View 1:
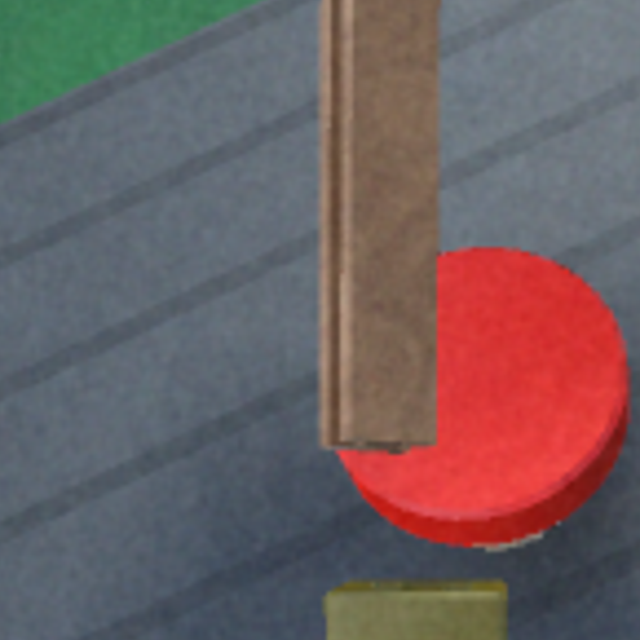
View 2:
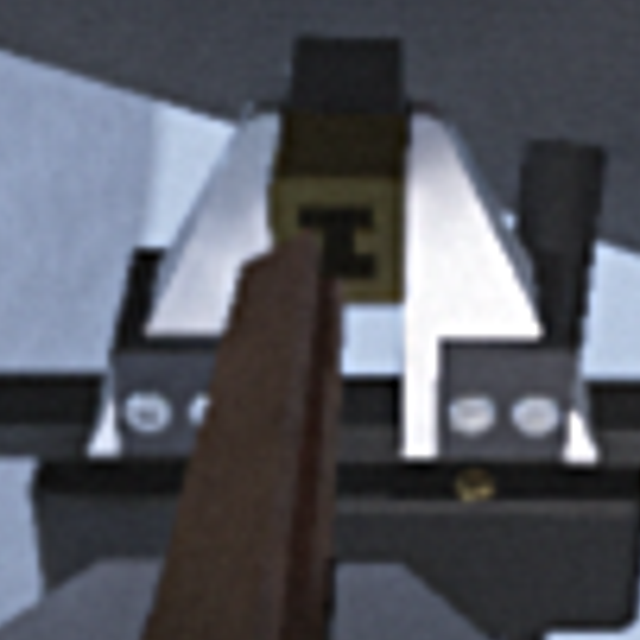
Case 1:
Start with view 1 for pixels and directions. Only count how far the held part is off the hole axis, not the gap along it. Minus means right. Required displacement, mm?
-3.7 mm

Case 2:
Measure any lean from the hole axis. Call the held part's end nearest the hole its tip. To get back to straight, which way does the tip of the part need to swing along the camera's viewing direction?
Away from the camera

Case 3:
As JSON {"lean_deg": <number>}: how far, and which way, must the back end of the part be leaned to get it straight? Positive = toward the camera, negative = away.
{"lean_deg": 4}

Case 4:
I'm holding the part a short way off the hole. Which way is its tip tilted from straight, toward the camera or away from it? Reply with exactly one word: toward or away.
toward

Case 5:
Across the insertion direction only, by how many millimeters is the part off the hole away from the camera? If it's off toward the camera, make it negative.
+1.4 mm

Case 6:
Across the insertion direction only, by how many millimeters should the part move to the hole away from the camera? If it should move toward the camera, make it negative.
-1.4 mm
